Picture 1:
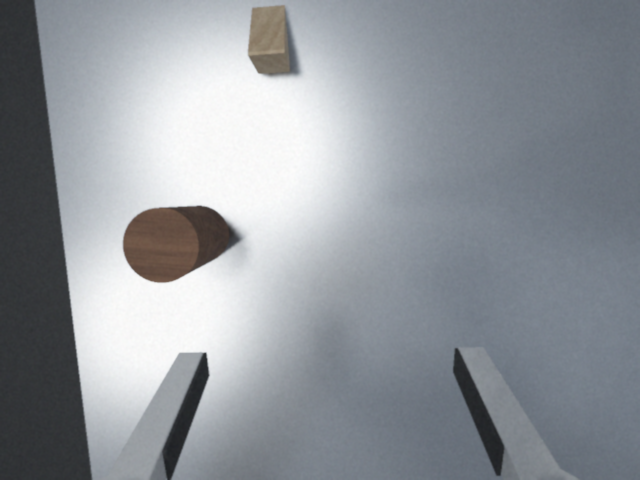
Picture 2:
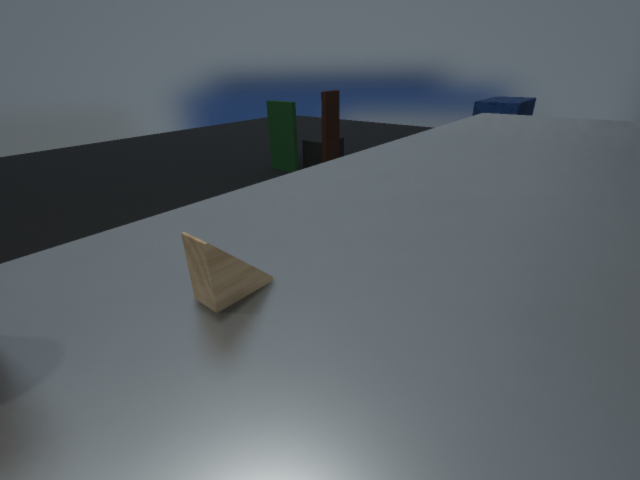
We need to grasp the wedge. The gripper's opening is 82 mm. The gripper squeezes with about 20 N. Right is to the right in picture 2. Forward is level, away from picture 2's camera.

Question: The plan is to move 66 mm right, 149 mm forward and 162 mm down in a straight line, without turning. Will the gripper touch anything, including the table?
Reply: No.
